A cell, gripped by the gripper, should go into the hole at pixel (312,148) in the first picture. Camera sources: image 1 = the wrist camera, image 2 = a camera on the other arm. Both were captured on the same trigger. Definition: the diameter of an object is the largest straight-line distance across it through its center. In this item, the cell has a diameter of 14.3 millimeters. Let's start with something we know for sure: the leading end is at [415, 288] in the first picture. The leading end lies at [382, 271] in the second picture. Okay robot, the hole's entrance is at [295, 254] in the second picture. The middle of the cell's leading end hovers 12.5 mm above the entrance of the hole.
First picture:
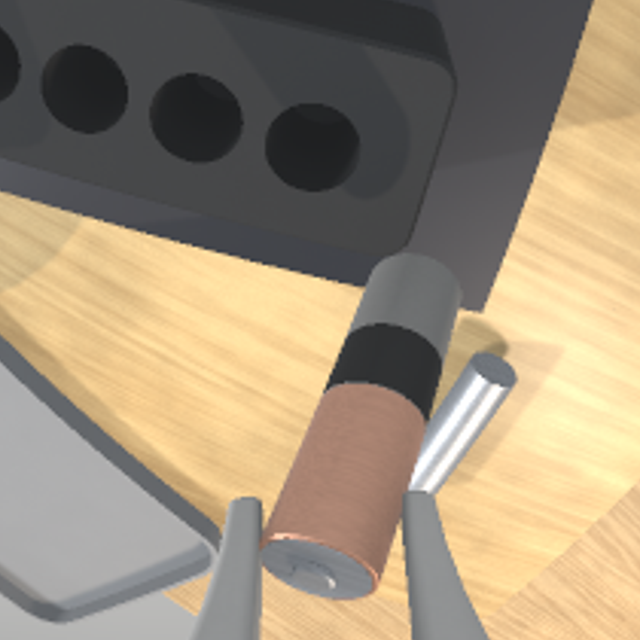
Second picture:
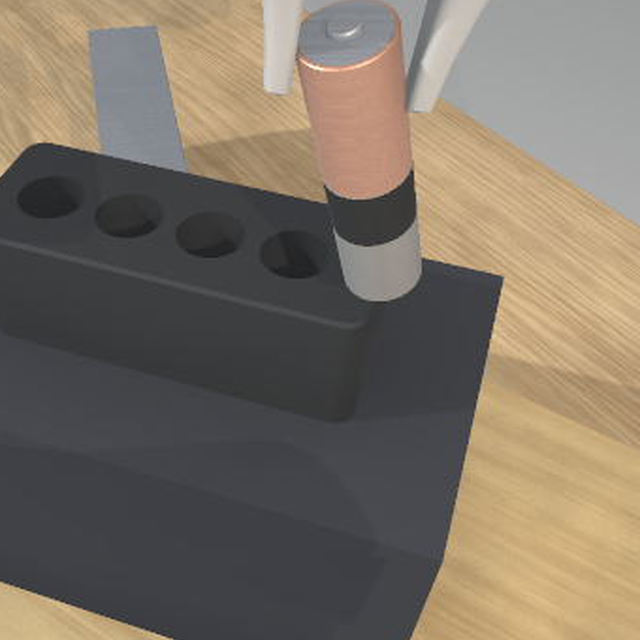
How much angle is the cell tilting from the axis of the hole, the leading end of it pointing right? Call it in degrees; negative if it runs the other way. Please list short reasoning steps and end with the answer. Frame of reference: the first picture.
Leading end at [415, 288]
50 mm back along its center line: [315, 571]
If it were straight, that would be at [425, 544]
The difference has a component of 105.6 px left
At about 9.45 px/mm, that's 105.6 / 9.45 = 11.2 mm
Its rear end leans asin(11.2 / 50) = 13° that way, so its leading end points right
Answer: +13
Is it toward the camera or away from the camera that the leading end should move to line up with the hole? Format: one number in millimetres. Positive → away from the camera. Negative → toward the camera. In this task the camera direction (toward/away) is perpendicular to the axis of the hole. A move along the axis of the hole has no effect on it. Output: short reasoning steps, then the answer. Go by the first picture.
The first picture: leading end at [415, 288], hole at [312, 148]
The second picture: leading end at [382, 271], hole at [295, 254]
Let g be the gap along the axis, d the offset away from the first picture's camera, and s the offset to the right in the first picture
s ≈ 17.1 mm
In the first picture it looks 17.8 mm out along the axis: 0.4 g + 0.9 d - 0.15 s = 17.8
In the second picture it looks -2.2 mm out along the axis: 0.76 g - 0.65 d - 0.03 s = -2.2
Solving: g = 12.4 mm, d = 17.1 mm
Answer: -17.1
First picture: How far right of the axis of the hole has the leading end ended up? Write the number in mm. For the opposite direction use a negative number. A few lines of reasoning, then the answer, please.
Leading end at [415, 288], hole at [312, 148]
Gap along the axis ≈ 12.5 mm
Pushed straight in, it lands at [413, 247]
Its miss has a component of 106.3 px right
Scale that way ≈ 6.21 px/mm
Offset = 106.3 / 6.21 = 17.1 mm
Answer: +17.1
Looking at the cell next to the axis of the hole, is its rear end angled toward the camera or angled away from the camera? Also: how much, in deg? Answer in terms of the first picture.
10° away
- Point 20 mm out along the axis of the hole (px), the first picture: [300, 206]
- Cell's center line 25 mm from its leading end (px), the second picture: [367, 171]
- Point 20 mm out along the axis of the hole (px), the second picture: [300, 173]
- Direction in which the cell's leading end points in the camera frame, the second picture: [0.22, 0.48, 0.85]
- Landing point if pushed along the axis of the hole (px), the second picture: [374, 319]
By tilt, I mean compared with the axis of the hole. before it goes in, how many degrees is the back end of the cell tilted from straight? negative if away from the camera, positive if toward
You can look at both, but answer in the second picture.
+10°
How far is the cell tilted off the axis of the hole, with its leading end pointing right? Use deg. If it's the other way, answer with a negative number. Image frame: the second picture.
+13
